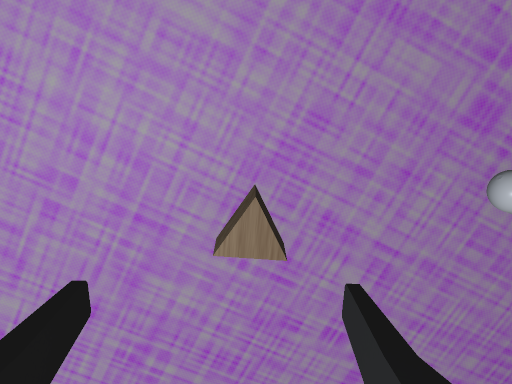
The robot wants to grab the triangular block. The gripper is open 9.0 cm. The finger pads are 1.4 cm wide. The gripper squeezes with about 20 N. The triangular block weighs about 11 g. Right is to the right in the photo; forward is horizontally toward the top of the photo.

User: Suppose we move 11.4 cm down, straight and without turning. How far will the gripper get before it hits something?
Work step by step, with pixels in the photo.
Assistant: Path of the gripper's tip: [217, 298] to [231, 196]
Height above the table: 9.6 cm to -1.9 cm
After 9.7 cm, a finger hits the table at [154, 195].
Answer: About 9.7 cm

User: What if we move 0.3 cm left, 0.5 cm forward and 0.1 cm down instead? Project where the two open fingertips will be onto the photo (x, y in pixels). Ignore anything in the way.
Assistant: [79, 282] and [334, 285]

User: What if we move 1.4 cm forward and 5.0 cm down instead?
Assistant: [128, 208] and [320, 212]
